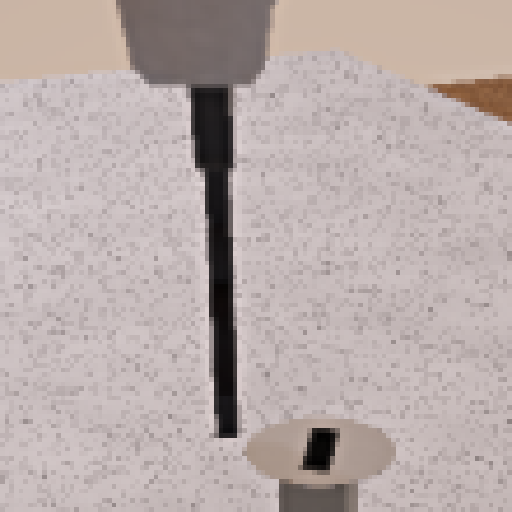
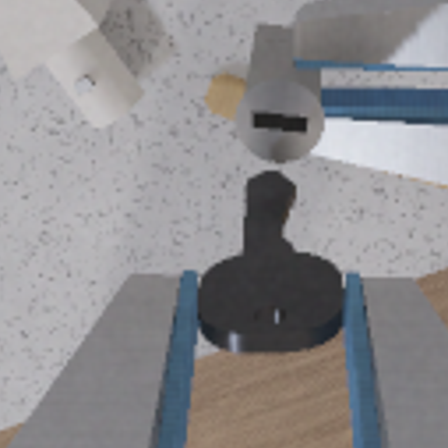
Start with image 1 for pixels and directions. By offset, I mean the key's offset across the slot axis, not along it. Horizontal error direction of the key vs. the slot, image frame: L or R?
L
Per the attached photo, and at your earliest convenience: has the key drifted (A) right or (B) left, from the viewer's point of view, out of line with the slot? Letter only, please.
B
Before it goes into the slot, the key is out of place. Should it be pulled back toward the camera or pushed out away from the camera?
Pulled back
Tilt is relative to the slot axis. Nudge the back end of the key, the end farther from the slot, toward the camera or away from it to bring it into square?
Away from it
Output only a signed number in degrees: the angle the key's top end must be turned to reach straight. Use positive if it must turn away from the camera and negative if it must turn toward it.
2
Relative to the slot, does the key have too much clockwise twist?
No.
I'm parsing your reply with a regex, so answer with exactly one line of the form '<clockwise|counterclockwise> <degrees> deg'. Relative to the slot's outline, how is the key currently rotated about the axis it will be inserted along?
counterclockwise 9 deg
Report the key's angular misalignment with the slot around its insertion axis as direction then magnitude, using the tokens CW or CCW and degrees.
CCW 9
